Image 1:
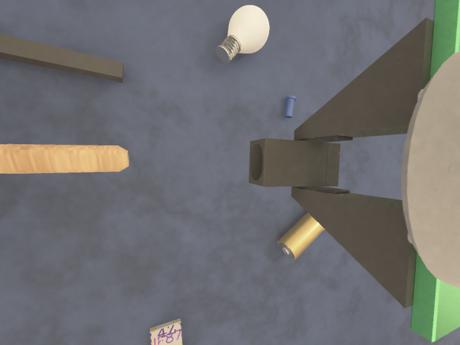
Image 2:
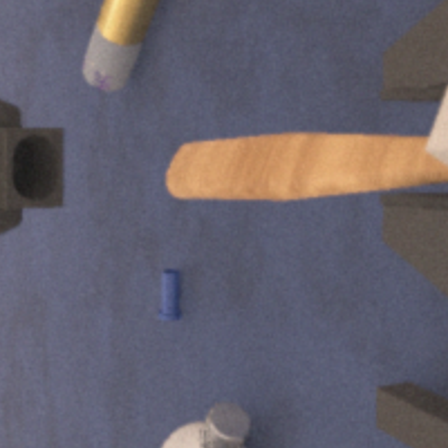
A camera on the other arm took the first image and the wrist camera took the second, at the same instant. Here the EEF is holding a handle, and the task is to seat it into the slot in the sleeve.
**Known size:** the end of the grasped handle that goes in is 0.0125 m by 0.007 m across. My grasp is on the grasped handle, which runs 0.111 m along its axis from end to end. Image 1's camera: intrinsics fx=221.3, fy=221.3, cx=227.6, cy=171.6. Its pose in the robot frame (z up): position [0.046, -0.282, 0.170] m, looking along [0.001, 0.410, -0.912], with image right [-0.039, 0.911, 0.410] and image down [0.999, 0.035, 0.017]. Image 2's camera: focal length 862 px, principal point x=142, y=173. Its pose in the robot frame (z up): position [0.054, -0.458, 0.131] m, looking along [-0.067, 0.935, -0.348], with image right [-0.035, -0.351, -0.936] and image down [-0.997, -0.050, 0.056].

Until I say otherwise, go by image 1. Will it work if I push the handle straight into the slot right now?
No. Tilt the handle's back end 2 deg up in the image, pivoting on its leading end. Roll it 27 deg counterclockwise, as seen from its back end. Shift the handle 13.4 mm closer to the camera. Then push it straight in.

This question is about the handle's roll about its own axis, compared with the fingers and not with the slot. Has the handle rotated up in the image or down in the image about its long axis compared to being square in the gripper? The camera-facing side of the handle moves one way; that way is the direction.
Down
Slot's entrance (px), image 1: x=256, y=162
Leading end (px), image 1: x=128, y=158
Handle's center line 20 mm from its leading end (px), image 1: x=78, y=158
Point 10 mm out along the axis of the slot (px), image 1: x=237, y=161
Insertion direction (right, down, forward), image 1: [0.94, 0.01, 0.33]
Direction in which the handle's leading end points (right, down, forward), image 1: [0.94, -0.02, 0.33]
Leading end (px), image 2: x=177, y=170
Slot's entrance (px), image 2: x=35, y=168
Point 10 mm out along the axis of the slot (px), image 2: x=47, y=168
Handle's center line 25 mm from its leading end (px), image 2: x=236, y=168
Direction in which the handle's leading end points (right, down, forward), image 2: [-0.43, 0.02, 0.90]
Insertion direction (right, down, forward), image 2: [-0.43, -0.02, 0.90]
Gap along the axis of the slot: 59.3 mm
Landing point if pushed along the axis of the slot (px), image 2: x=80, y=166
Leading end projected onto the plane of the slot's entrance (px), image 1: x=245, y=162

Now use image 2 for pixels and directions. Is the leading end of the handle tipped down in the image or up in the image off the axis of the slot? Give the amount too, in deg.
2 deg down

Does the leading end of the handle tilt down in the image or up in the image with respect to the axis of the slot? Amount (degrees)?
2 deg down
